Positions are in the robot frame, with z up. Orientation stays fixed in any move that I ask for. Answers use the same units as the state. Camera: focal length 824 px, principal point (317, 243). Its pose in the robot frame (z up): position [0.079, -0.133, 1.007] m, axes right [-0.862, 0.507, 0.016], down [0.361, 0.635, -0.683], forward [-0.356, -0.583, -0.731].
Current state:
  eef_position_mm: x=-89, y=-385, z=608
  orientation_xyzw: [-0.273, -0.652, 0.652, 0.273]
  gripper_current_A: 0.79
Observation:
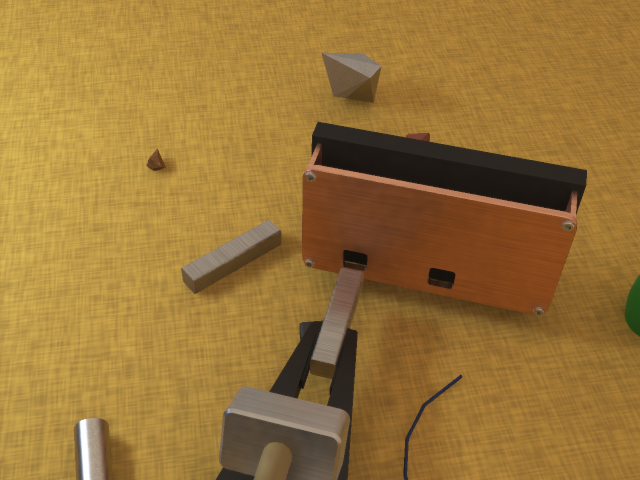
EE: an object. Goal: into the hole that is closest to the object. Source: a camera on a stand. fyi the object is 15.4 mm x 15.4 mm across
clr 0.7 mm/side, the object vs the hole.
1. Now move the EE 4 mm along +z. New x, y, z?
x=-89, y=-385, z=612
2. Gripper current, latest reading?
0.79 A
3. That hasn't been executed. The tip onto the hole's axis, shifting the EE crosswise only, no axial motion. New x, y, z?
x=-88, y=-386, z=611
